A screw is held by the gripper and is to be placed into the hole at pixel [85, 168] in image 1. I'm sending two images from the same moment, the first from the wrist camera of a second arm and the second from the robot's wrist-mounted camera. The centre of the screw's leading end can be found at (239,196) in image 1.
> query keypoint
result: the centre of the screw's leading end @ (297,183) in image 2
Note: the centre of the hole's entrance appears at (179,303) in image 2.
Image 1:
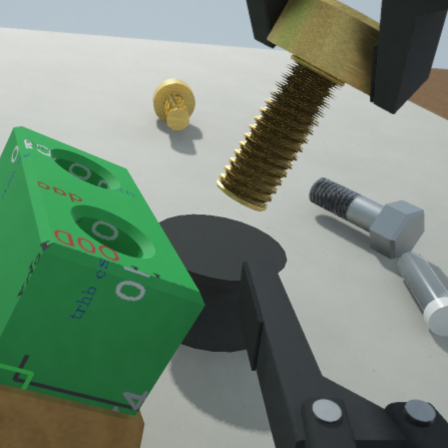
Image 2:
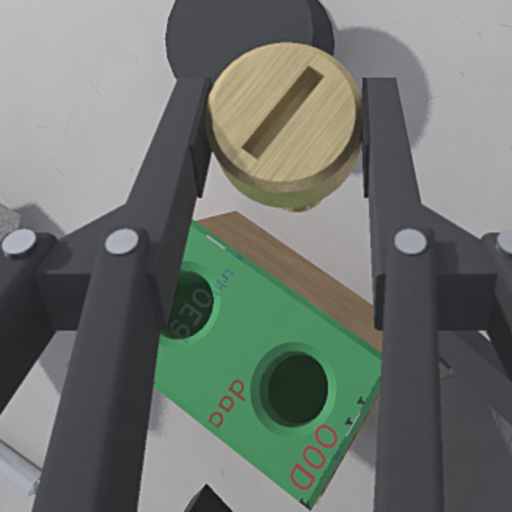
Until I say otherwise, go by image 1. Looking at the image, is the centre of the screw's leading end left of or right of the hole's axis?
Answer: Right
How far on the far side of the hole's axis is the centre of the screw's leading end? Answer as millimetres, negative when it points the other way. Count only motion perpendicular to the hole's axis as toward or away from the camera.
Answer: 8.7
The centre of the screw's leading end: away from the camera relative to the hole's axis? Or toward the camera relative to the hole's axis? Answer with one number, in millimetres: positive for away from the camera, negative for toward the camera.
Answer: 8.7
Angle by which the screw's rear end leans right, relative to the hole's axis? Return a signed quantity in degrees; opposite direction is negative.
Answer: 0
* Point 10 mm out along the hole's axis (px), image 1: (102,136)
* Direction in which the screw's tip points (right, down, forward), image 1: [-0.45, 0.83, 0.34]
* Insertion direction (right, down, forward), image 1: [-0.45, 0.83, 0.33]
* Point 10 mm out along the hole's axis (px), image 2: (170,298)
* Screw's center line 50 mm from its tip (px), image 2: (285,116)
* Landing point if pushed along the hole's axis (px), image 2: (300,194)
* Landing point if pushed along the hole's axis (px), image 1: (218,232)
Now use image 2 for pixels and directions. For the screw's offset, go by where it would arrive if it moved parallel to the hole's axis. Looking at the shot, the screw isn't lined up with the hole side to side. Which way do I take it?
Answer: Left
